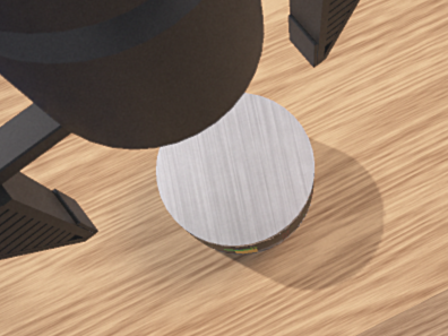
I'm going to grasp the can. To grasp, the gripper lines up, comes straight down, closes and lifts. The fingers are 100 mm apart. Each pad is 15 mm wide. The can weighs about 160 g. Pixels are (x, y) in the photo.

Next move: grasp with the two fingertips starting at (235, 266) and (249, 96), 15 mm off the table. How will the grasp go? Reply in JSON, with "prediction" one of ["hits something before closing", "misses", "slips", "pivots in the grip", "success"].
{"prediction": "success"}
